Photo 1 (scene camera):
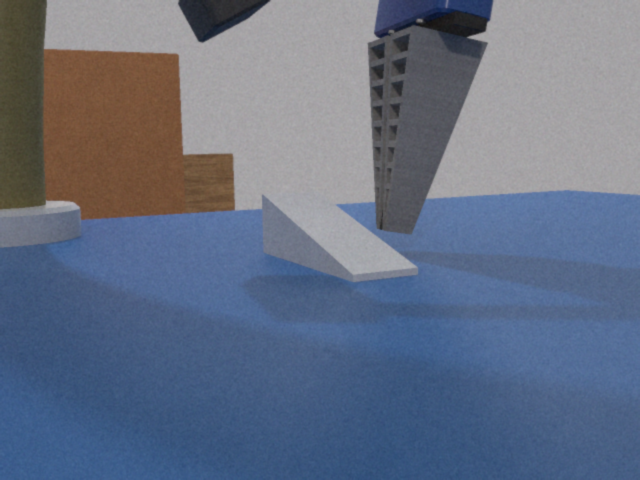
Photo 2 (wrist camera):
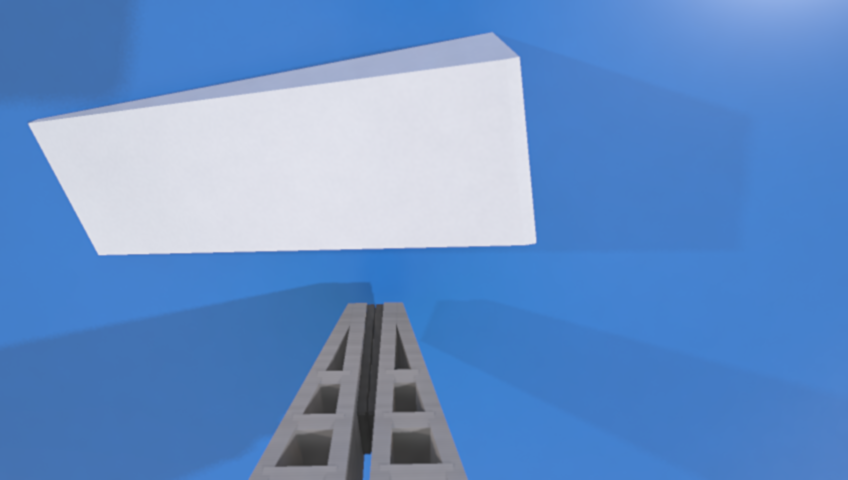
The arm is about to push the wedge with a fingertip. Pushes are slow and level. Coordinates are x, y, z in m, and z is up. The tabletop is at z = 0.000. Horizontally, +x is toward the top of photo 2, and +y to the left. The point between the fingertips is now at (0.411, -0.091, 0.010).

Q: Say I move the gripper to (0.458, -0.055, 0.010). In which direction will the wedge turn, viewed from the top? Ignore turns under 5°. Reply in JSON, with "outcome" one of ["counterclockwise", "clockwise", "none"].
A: {"outcome": "clockwise"}

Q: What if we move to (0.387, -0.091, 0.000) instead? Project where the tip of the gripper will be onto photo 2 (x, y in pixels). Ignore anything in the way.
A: (383, 374)

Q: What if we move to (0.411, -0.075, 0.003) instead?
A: (310, 308)
